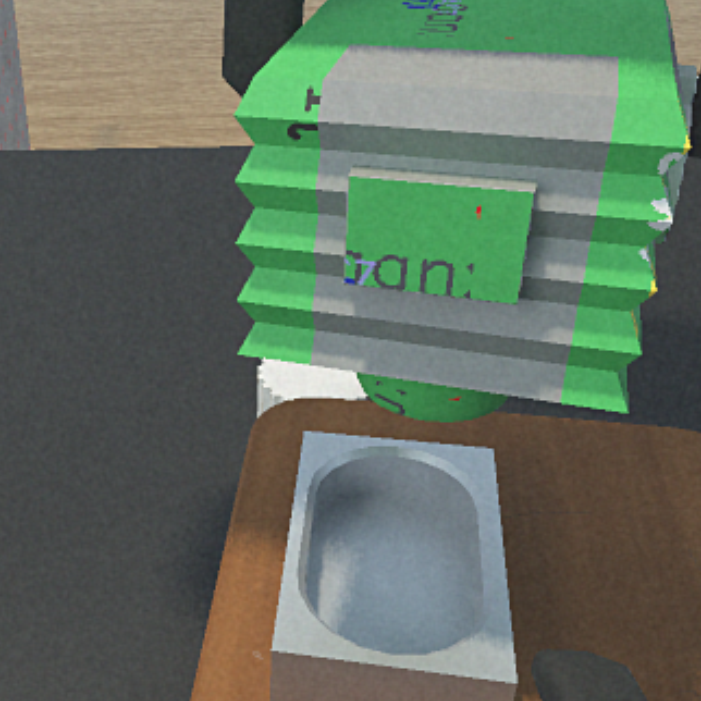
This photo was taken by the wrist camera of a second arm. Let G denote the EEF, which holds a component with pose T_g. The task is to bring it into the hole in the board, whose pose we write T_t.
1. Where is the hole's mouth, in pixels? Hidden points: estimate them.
[394, 538]

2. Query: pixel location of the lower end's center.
[442, 346]

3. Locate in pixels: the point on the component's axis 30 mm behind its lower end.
[476, 41]

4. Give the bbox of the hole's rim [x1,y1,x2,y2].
[306, 450, 484, 648]

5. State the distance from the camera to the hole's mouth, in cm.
11.6 cm

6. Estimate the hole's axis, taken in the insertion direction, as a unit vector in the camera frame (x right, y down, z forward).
[0.04, 0.83, 0.55]

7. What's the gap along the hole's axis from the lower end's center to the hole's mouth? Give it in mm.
24 mm

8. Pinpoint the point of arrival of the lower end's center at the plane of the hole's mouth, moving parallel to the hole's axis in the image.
[417, 525]

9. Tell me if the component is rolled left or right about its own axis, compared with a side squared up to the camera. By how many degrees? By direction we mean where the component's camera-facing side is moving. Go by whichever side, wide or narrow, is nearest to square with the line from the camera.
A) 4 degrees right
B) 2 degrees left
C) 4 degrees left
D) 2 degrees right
C

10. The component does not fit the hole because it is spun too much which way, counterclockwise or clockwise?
clockwise

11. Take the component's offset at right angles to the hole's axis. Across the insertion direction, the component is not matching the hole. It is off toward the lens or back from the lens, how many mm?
Back from the lens, 3 mm.

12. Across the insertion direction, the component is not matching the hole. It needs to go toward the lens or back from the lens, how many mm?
Toward the lens, 3 mm.

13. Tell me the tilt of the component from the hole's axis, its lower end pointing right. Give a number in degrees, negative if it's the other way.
1

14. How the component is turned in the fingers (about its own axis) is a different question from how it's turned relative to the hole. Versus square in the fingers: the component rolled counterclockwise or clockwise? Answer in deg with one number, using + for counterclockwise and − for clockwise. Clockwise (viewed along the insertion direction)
0
